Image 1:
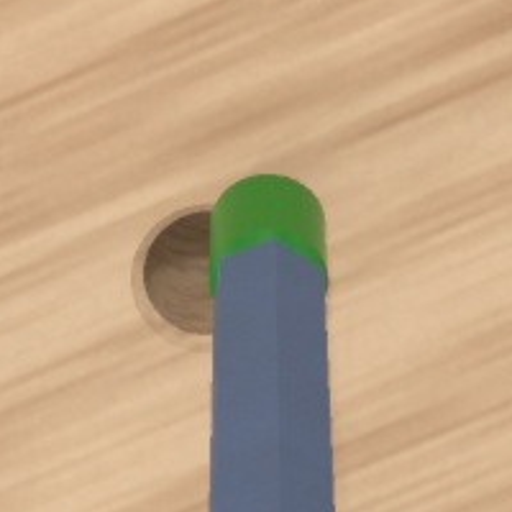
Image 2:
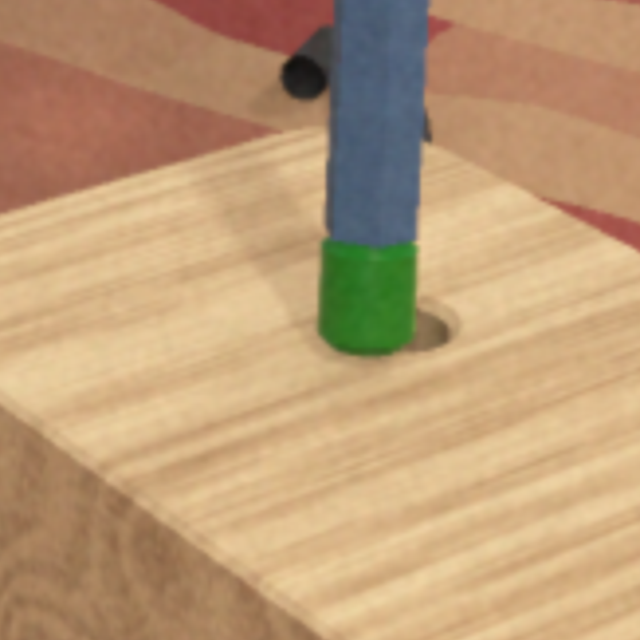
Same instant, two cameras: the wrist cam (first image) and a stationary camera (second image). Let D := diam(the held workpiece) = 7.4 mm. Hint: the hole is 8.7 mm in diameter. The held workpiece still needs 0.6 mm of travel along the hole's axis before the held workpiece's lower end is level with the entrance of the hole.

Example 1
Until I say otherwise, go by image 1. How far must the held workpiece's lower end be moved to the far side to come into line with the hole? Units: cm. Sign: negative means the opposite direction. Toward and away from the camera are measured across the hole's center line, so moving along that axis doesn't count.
0.41
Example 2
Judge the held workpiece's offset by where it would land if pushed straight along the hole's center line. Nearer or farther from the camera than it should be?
nearer
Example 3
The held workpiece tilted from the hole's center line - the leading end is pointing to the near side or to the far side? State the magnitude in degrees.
Near side, 9 degrees
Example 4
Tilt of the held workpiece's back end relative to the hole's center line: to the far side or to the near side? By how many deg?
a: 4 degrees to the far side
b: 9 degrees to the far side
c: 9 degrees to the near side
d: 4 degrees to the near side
b
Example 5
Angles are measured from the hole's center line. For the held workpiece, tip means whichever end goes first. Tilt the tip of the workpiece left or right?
Left
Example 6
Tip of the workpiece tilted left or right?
Right
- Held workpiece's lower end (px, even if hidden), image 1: (267, 216)
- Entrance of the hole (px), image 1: (210, 278)
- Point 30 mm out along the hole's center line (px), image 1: (226, 494)
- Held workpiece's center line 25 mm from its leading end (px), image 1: (270, 446)
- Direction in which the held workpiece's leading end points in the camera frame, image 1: [0.03, -0.38, 0.92]
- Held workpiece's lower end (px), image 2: (365, 345)
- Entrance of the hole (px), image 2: (394, 321)
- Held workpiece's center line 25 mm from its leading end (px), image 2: (380, 19)
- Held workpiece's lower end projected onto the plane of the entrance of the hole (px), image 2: (364, 352)
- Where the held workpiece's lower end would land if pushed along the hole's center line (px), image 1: (267, 212)
